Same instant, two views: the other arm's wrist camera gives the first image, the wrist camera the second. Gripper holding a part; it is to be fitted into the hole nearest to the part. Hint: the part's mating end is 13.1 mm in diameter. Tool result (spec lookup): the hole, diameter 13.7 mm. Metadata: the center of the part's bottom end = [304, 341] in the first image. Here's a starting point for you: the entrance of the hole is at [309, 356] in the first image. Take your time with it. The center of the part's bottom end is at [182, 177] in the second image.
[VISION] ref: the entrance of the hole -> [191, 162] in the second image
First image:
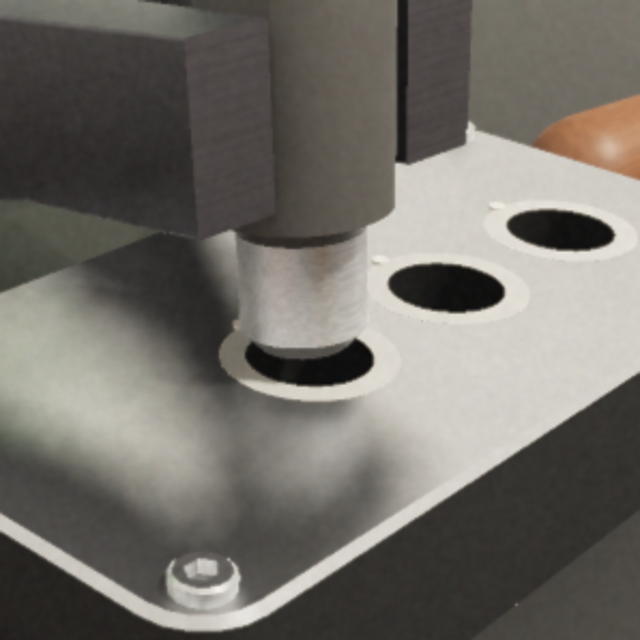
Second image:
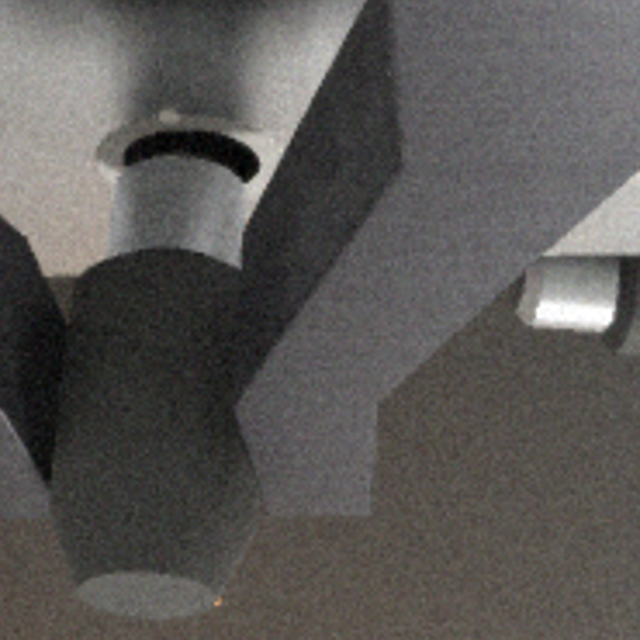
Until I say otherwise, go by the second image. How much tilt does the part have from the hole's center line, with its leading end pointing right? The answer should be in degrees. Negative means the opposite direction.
+1

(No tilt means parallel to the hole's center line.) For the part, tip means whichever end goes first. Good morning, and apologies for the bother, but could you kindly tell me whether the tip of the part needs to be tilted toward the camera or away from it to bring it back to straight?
Toward

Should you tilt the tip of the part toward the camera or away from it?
toward

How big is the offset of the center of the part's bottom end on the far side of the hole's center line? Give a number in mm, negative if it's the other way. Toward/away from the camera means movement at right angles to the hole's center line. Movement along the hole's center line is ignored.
-0.1

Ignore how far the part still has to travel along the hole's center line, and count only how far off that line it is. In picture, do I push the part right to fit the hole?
Yes

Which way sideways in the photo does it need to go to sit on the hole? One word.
right
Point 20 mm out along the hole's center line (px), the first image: [321, 167]
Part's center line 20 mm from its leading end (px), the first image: [298, 144]
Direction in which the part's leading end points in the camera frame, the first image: [0.05, 0.83, 0.56]
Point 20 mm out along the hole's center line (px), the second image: [178, 351]
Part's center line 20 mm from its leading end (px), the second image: [165, 358]
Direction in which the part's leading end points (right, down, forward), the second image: [-0.02, -0.93, 0.37]
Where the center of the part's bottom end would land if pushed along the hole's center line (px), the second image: [183, 161]
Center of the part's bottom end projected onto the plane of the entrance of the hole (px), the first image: [303, 357]

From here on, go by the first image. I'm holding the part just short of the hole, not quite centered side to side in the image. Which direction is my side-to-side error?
Leftward.
